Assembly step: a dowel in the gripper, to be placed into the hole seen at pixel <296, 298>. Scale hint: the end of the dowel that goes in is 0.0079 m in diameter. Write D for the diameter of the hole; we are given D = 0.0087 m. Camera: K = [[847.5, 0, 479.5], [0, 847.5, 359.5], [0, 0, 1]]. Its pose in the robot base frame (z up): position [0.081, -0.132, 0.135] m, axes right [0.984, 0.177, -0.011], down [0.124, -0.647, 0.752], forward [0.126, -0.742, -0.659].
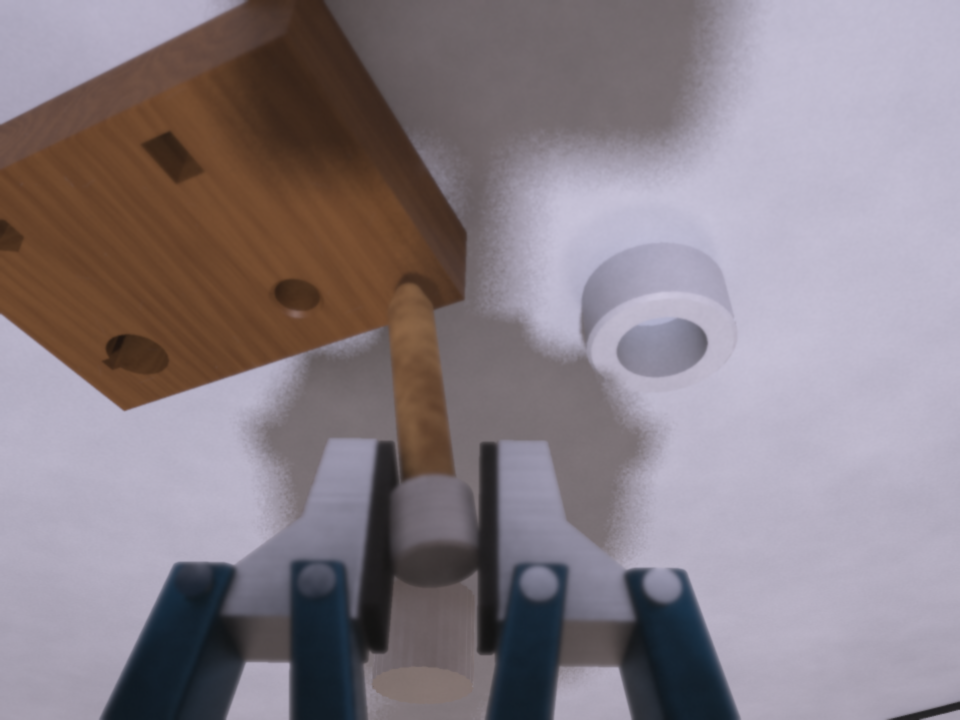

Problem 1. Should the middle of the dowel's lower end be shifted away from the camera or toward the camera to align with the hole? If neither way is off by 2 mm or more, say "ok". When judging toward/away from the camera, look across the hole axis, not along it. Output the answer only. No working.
away

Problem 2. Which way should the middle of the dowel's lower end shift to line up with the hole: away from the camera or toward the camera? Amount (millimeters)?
away, 14.4 mm

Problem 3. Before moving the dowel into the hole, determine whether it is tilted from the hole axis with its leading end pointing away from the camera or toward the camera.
away

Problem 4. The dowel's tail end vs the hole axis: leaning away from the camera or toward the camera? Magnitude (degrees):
toward, 3.3 degrees

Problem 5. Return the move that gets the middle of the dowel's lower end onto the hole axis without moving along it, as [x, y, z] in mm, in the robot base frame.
[-20.4, -13.5, 0.0]

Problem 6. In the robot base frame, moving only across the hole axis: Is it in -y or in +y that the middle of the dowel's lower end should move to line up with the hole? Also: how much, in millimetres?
-y, 13.5 mm

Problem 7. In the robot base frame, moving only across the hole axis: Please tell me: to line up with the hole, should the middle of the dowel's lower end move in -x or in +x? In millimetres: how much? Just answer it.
-x, 20.4 mm

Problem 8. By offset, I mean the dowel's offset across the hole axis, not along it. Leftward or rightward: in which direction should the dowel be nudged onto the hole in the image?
Leftward

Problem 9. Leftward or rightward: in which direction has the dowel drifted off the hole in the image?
Rightward

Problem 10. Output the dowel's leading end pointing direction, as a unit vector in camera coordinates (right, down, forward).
[-0.13, -0.73, 0.67]

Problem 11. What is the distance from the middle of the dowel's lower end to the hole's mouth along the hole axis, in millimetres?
8.0 mm

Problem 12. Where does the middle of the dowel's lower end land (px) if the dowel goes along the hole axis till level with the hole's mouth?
x=411, y=261

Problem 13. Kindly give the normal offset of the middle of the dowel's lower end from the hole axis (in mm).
24.5 mm
